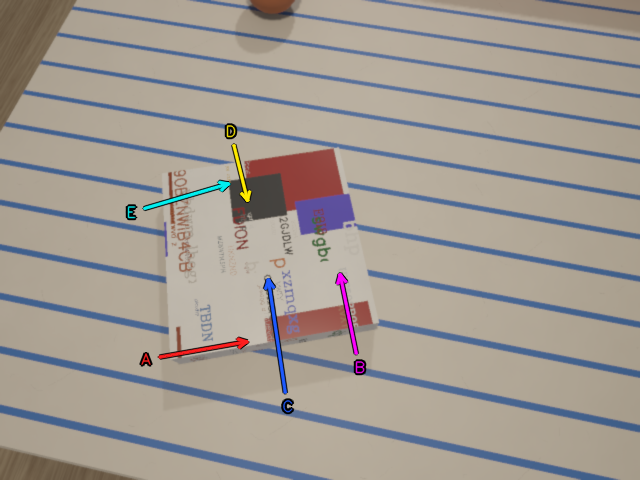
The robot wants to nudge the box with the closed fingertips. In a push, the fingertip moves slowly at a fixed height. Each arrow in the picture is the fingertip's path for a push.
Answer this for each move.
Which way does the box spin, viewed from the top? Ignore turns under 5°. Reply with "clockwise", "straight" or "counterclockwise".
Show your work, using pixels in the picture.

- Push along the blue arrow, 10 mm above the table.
Center of mass: [264, 248]
Path: [285, 392] to [268, 280]
Looking along the push, its line passes 1 mm left of the center of mass.
That leaves almost no lever to turn it.
Answer: straight
